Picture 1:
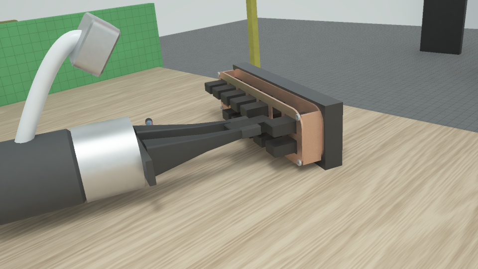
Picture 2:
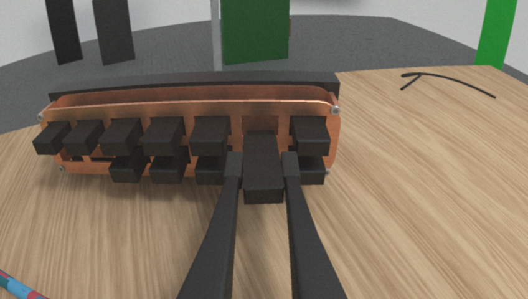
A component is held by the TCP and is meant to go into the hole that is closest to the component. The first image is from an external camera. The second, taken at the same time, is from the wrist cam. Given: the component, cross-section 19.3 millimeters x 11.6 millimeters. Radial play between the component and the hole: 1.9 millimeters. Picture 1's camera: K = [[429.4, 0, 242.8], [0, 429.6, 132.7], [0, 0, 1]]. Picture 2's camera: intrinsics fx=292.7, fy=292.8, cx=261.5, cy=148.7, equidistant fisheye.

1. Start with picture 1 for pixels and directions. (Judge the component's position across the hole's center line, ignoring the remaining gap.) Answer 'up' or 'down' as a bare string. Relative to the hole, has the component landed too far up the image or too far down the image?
down
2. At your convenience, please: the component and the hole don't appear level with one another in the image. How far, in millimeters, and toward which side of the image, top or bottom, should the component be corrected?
Toward the top, 4.9 mm
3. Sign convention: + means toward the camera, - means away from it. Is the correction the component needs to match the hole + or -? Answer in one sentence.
The correction is +.
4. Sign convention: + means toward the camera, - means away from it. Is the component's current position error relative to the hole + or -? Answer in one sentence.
The error is -.
